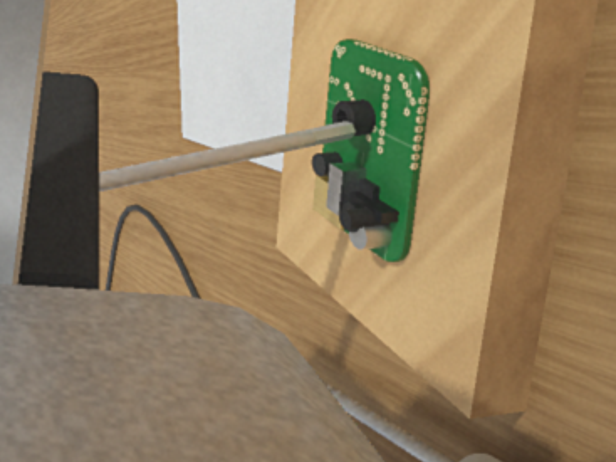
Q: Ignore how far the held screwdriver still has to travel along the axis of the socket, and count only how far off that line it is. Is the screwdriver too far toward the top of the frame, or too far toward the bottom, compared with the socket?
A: Too far toward the bottom
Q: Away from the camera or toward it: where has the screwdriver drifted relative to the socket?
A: Toward it
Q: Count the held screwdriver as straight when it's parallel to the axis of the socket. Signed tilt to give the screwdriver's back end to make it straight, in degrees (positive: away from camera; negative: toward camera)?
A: +6°
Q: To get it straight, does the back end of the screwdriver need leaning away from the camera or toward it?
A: Away from the camera
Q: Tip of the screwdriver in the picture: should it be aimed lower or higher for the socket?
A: lower
